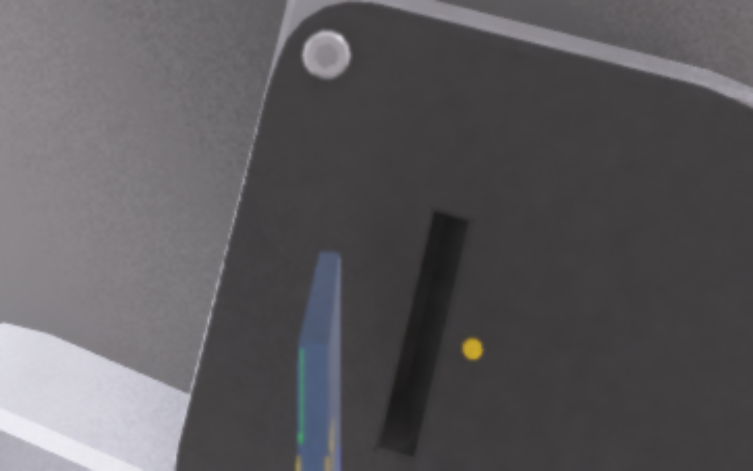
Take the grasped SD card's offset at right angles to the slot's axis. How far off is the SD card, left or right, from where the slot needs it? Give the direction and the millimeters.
10.4 mm left
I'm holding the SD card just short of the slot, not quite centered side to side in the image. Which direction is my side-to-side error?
Leftward.
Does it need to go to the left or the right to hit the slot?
right
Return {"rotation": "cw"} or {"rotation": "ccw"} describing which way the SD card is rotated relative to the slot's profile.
{"rotation": "ccw"}
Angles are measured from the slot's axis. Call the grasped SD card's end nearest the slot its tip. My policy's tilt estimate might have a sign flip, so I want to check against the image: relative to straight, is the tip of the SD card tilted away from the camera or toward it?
The tip is tilted away from the camera.
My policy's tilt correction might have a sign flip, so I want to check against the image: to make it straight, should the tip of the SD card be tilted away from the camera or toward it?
The tip should be tilted toward the camera.
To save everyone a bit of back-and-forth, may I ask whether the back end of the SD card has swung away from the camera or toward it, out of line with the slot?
Toward
